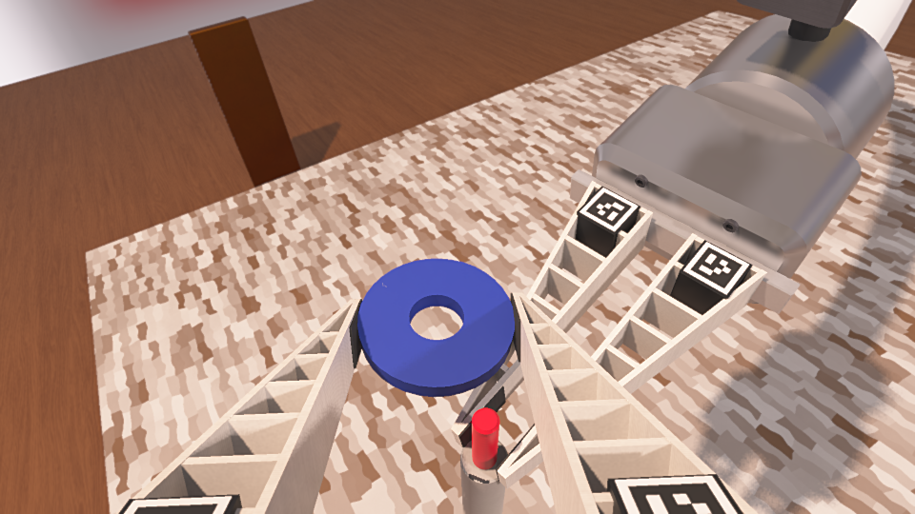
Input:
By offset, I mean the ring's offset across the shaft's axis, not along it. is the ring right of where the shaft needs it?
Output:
no
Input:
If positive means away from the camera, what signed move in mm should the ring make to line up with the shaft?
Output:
-29 mm
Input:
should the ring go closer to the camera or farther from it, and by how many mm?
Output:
closer to the camera, 29 mm
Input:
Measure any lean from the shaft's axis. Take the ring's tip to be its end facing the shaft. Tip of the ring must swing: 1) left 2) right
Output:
2
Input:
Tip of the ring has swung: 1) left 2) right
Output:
1
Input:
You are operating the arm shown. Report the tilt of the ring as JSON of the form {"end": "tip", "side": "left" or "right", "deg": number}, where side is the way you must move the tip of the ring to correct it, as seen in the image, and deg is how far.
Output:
{"end": "tip", "side": "right", "deg": 3}
